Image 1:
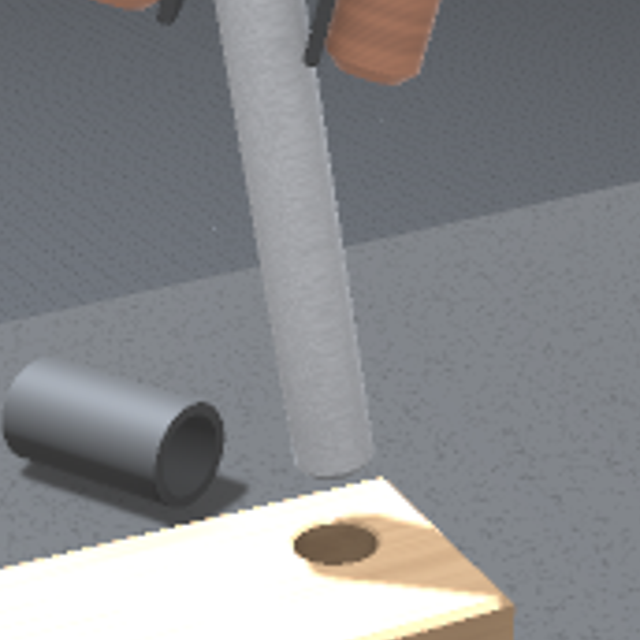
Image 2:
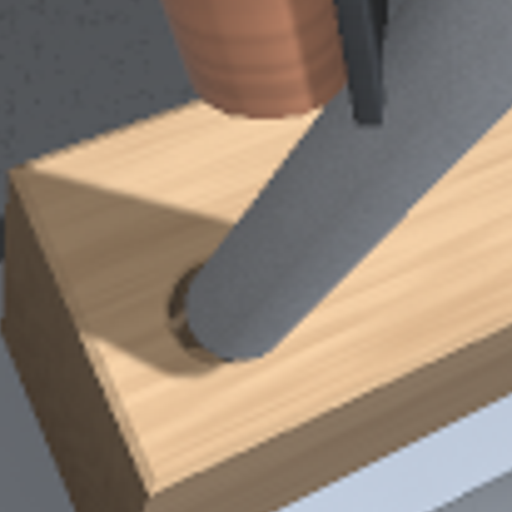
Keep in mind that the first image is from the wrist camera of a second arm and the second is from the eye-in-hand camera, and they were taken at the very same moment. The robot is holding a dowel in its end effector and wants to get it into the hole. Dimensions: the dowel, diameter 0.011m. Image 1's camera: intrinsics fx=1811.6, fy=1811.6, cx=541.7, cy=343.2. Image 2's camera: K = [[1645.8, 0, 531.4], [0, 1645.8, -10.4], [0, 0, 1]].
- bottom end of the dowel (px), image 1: (336, 467)
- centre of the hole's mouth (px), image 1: (335, 541)
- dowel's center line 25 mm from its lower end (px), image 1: (309, 303)
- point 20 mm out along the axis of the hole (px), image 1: (334, 412)
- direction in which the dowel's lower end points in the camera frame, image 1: [0.09, 0.90, 0.42]
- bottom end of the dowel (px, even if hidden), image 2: (234, 313)
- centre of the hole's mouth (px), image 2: (224, 308)
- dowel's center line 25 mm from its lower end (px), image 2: (307, 229)
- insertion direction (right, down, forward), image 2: [-0.28, 0.48, 0.83]
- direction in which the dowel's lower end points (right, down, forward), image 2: [-0.41, 0.46, 0.79]
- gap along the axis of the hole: 10 mm
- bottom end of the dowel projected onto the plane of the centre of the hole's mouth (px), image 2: (222, 341)
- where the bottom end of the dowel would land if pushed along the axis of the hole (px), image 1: (336, 527)
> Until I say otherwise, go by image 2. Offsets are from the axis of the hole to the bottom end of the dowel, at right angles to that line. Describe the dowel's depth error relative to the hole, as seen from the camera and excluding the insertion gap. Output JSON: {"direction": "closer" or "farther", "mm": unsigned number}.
{"direction": "closer", "mm": 4}
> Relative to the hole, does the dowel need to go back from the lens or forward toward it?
Back from the lens, 4 mm.
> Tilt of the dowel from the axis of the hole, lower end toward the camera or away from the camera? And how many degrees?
3° toward
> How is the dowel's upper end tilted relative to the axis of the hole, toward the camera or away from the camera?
away
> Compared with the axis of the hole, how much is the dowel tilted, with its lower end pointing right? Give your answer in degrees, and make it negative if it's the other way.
-7
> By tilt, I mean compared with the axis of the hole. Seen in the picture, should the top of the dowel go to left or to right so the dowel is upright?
left
